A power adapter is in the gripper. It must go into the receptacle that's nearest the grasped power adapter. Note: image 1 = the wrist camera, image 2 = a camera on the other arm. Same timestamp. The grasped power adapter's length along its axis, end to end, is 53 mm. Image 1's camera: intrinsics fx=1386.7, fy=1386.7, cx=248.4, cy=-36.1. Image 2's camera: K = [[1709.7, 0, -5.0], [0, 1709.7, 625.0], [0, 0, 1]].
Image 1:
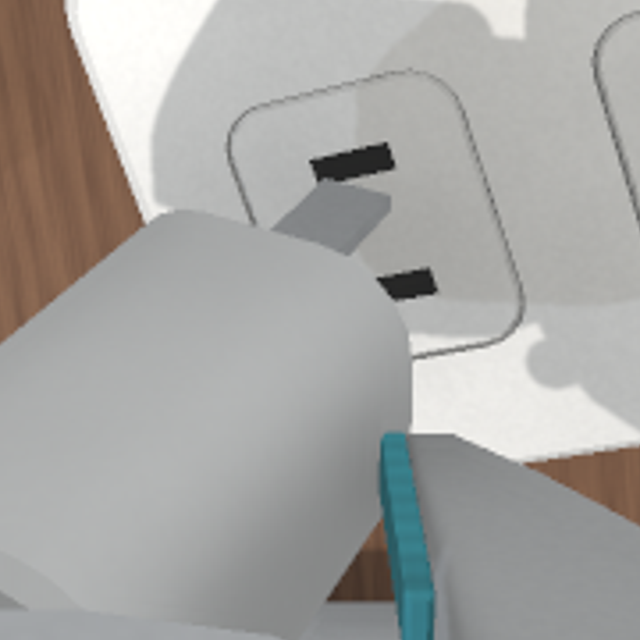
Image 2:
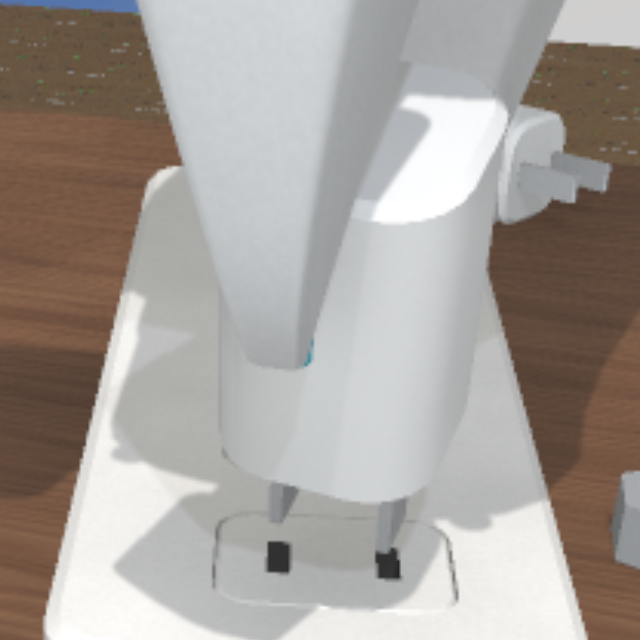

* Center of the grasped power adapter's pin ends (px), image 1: (359, 256)
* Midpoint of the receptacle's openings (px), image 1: (374, 226)
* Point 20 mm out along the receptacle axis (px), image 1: (338, 345)
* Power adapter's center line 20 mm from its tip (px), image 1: (243, 383)
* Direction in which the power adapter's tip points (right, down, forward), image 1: [0.50, -0.31, 0.80]
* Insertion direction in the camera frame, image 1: [0.22, -0.28, 0.93]
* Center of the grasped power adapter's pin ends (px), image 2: (336, 522)
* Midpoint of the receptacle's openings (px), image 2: (332, 560)
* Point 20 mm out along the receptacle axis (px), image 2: (348, 404)
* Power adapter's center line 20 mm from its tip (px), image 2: (346, 391)
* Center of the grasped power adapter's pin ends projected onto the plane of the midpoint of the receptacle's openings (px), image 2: (332, 562)
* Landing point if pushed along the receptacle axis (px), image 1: (368, 227)
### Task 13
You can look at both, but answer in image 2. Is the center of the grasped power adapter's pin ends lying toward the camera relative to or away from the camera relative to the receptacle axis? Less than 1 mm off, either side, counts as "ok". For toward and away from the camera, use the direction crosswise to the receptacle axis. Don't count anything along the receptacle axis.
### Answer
ok
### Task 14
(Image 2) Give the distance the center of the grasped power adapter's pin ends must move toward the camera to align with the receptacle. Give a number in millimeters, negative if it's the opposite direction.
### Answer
-0.5
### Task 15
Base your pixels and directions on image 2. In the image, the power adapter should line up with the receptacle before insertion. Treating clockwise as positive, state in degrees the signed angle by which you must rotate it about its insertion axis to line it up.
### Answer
-19°
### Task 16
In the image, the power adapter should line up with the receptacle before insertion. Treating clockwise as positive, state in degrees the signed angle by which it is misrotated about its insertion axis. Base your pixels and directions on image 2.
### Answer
+19°
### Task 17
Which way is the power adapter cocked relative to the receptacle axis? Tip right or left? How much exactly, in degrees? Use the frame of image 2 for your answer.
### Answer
1 degree right
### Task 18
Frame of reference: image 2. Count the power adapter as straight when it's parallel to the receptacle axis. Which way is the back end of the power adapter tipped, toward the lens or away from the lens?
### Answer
Toward the lens
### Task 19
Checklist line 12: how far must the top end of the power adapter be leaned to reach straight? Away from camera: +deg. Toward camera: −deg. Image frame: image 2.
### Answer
18°
